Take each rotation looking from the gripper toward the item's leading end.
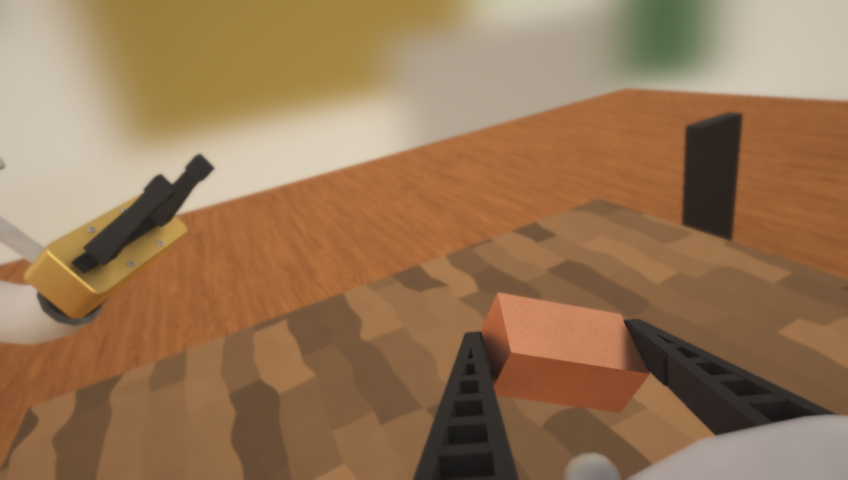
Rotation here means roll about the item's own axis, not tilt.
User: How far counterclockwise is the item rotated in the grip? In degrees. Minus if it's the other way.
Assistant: -19
